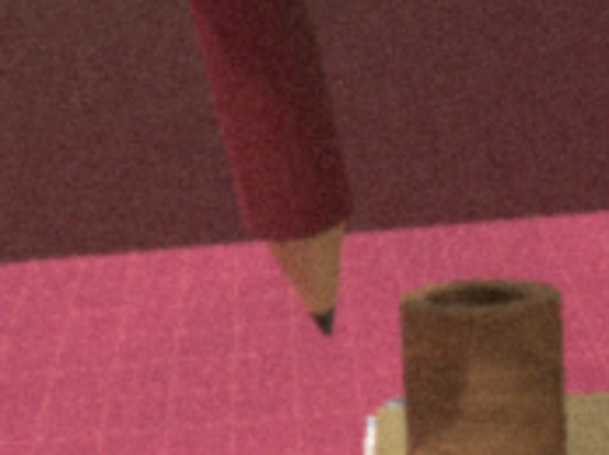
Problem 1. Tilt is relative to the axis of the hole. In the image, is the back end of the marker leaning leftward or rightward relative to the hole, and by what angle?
Leftward, 7°
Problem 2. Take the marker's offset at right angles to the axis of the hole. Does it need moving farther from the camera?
Yes.
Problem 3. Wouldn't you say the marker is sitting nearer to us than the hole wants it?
Yes
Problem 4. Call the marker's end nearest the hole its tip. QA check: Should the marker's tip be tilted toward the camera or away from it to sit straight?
The tip should be tilted 20° toward the camera.
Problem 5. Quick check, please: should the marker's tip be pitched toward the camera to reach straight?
Yes
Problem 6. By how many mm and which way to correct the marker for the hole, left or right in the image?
28.5 mm right
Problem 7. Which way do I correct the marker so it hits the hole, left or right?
right
